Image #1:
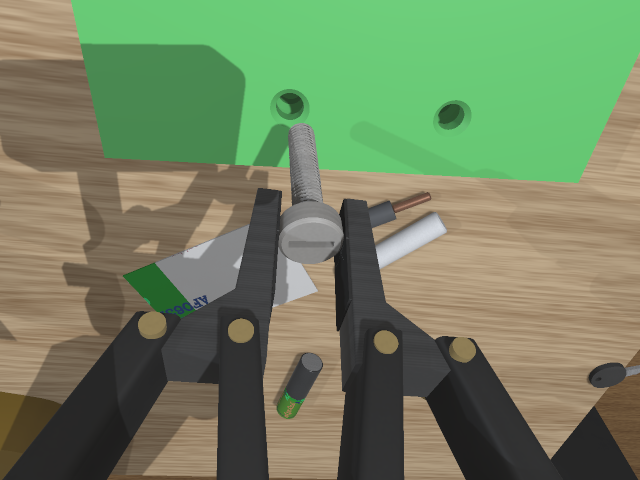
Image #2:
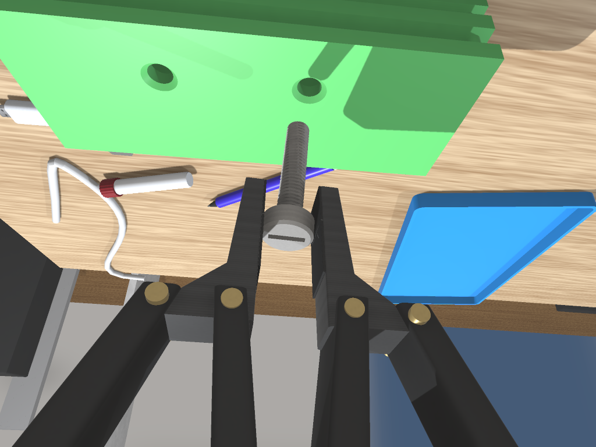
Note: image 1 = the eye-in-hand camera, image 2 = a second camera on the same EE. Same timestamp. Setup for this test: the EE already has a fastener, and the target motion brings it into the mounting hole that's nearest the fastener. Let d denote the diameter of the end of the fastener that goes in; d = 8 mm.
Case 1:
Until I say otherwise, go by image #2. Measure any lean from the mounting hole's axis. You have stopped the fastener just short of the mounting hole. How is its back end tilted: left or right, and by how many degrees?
Left, 2°

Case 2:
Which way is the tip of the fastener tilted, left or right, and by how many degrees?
Right, 2 degrees

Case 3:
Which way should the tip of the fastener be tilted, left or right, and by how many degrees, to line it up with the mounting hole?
Left, 2 degrees

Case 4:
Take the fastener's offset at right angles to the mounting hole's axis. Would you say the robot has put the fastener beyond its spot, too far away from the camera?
No

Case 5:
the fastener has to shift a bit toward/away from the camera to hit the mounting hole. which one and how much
away, 0.6 mm

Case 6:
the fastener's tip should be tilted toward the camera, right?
yes

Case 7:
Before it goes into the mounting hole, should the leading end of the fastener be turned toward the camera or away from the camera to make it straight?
toward

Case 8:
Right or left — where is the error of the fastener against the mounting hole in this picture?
Left

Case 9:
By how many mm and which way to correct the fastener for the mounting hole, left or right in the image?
3.5 mm right
